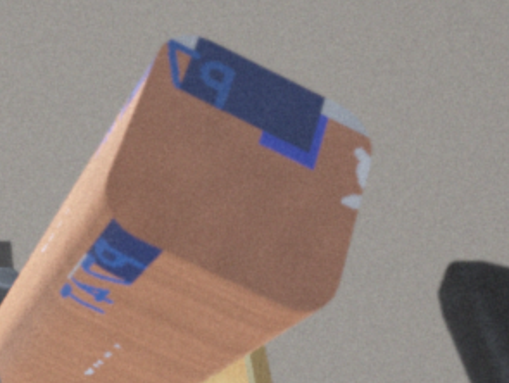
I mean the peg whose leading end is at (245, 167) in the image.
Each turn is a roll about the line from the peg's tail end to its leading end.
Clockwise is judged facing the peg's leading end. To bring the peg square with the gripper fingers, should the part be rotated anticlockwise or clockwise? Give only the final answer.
anticlockwise
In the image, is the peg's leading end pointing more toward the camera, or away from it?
toward
